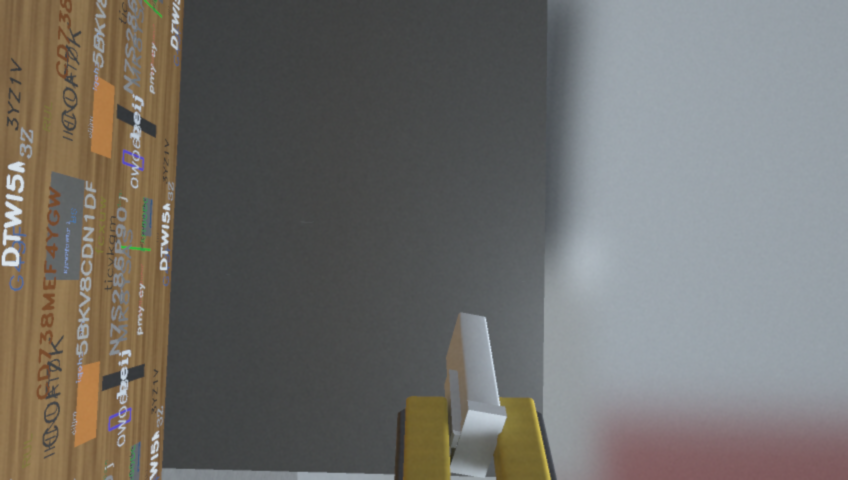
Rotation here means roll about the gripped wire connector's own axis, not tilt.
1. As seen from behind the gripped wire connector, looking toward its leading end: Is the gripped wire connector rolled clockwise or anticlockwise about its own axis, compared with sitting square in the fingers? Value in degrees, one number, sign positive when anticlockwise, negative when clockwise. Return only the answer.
-12
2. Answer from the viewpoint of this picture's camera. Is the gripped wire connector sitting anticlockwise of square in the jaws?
no
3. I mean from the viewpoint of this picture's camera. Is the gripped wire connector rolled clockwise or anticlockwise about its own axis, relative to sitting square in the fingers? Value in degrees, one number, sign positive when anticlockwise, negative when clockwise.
-12
